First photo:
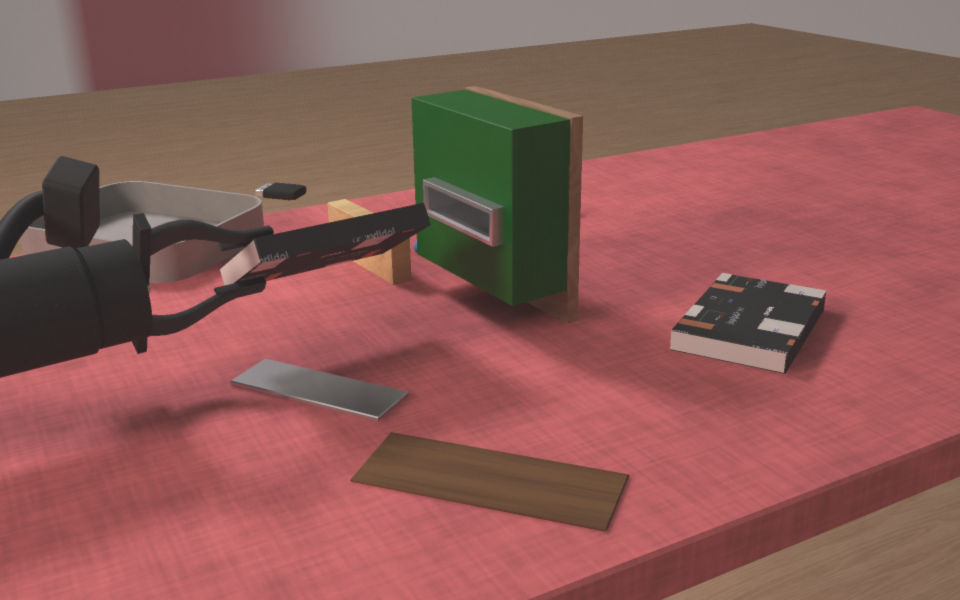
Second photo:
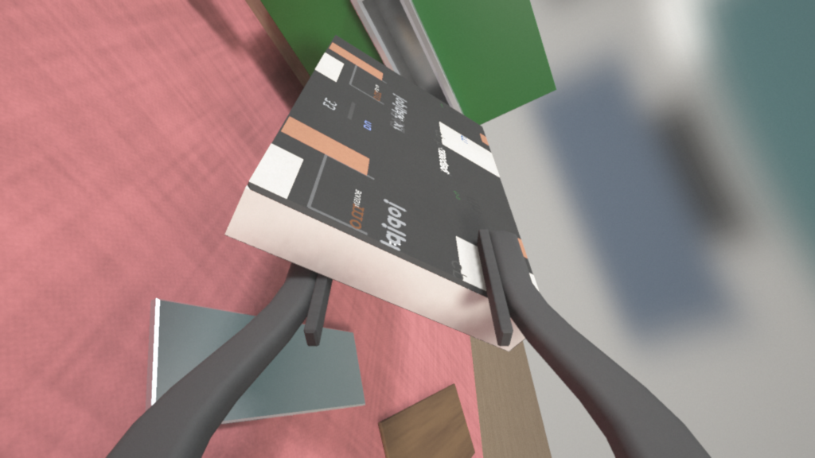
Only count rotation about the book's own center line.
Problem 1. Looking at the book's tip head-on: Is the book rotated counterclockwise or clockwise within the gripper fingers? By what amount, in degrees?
Counterclockwise, 31.8°

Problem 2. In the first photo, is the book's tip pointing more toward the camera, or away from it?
Away

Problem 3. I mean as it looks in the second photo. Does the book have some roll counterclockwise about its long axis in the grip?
No

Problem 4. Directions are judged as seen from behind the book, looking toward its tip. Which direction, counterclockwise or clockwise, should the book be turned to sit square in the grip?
Counterclockwise

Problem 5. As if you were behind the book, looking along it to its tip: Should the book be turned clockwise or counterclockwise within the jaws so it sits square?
Counterclockwise
